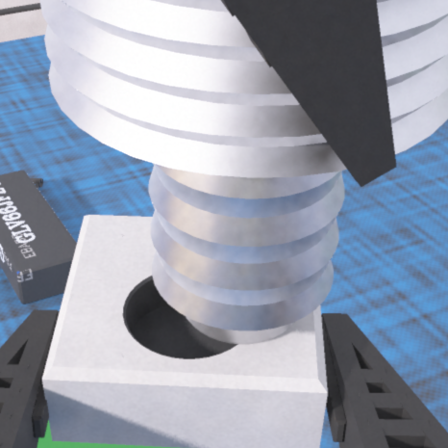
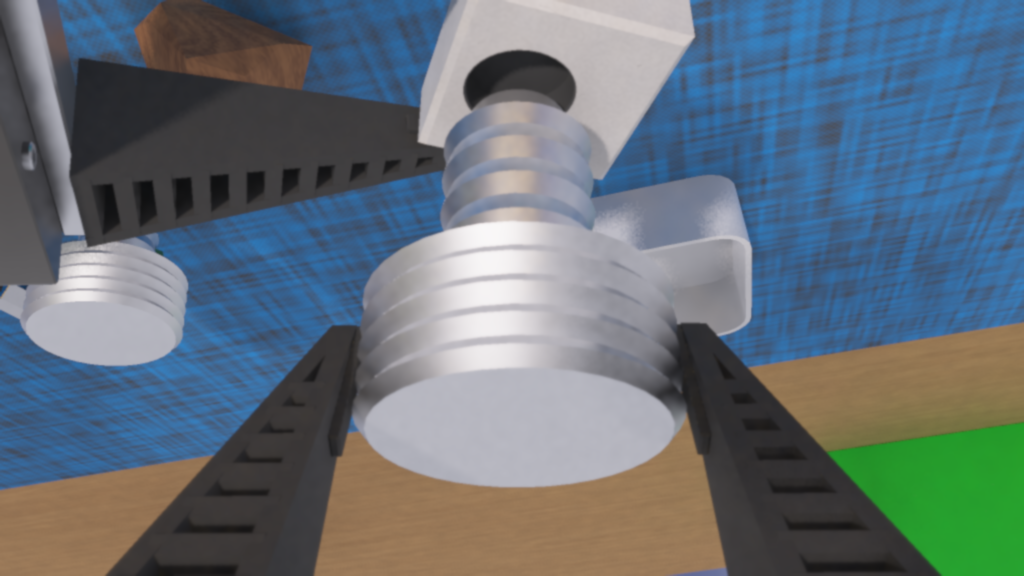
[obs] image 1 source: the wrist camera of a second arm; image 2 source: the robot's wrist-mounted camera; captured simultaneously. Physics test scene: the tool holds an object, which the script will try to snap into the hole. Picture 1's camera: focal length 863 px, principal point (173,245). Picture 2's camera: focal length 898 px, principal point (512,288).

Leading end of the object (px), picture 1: (240,302)
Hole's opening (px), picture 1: (189,310)
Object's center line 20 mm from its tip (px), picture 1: (245,203)
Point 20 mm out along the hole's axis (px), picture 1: (188,210)
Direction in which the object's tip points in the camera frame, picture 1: [0.01, 0.78, 0.63]
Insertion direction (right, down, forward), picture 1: [0.01, 0.78, 0.63]
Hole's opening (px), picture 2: (519,92)
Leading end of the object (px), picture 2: (517,123)
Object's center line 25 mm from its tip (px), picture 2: (517,227)
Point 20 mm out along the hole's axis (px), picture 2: (520,175)
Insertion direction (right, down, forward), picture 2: [0.00, -0.85, 0.52]
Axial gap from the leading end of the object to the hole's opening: 0.1 mm
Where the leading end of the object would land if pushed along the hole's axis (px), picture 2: (517,122)
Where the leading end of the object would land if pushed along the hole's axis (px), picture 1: (240,303)
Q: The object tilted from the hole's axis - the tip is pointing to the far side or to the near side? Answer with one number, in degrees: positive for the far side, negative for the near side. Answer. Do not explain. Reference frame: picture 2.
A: 0
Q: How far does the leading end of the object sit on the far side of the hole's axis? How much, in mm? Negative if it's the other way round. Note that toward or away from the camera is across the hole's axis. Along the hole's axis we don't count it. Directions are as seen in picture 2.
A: 8.5
